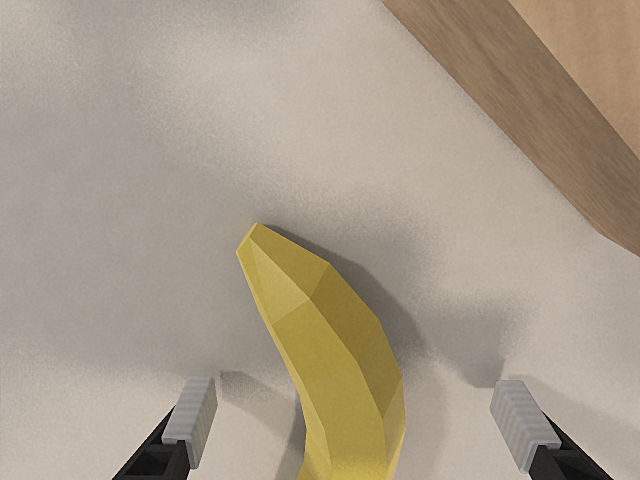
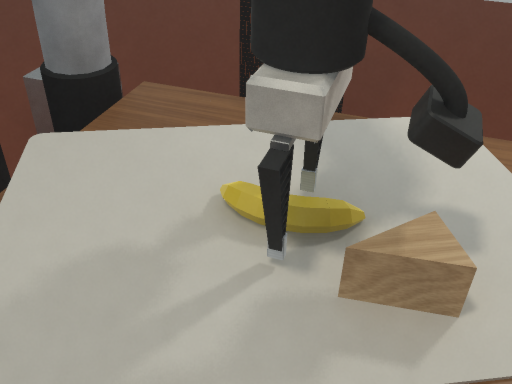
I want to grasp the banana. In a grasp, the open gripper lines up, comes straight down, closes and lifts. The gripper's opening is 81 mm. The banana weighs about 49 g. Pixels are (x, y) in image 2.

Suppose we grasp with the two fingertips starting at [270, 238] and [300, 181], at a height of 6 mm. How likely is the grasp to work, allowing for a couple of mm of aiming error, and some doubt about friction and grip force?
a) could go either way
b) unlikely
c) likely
c
